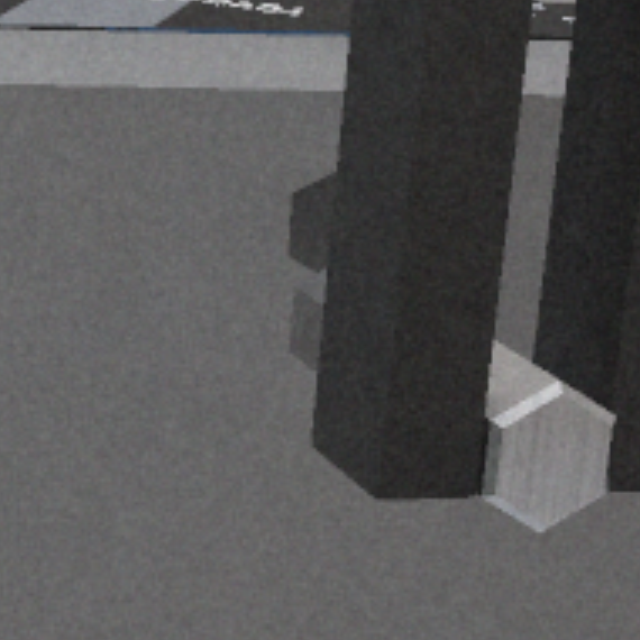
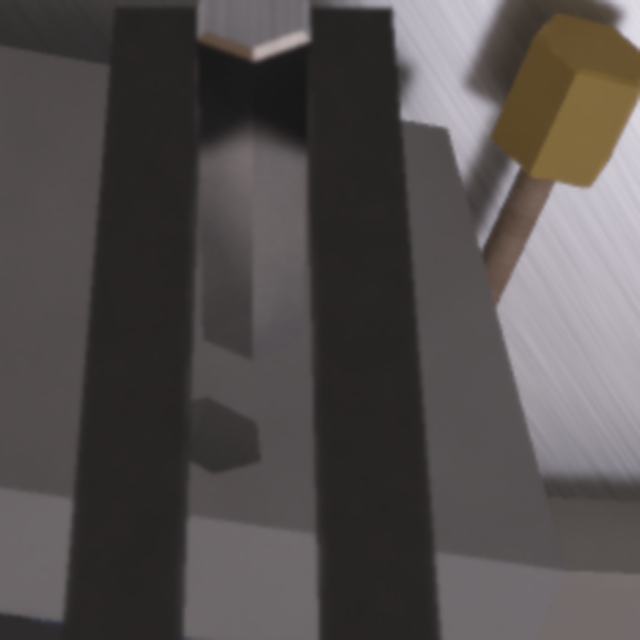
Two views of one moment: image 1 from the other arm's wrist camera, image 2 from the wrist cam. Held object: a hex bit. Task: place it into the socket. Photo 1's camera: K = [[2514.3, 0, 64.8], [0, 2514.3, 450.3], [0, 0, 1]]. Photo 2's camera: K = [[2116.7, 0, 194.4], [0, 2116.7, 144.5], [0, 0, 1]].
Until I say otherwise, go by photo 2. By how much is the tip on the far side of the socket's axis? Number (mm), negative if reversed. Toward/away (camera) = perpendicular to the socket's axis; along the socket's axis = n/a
3.3
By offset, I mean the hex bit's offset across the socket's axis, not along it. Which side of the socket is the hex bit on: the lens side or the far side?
the far side
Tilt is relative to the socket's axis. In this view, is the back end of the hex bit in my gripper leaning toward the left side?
Yes
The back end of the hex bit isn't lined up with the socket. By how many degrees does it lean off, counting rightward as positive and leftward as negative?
-12°
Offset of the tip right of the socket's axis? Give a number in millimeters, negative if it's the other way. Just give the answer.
0.5
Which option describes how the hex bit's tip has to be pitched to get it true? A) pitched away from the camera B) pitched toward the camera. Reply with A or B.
B
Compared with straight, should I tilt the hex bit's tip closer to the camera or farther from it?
Closer to the camera.
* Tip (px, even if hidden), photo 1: x=343, y=316
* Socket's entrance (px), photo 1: x=347, y=226
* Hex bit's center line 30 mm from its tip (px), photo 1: x=523, y=439
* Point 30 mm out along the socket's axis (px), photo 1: x=400, y=388
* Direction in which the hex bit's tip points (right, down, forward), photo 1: [-0.28, -0.31, 0.91]
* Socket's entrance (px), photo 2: x=210, y=434
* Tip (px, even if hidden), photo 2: x=252, y=323
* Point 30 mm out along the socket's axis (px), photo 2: x=300, y=160
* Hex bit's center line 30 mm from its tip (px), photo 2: x=253, y=56
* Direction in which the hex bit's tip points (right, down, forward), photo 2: [0.02, 0.75, 0.66]
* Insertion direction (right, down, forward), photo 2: [-0.24, 0.81, 0.53]
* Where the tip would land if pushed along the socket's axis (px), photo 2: x=222, y=413
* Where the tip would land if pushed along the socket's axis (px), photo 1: x=327, y=263
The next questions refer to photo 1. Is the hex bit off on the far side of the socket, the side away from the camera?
Yes
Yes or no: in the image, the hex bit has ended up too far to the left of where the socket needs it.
Yes
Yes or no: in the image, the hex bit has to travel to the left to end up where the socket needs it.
No
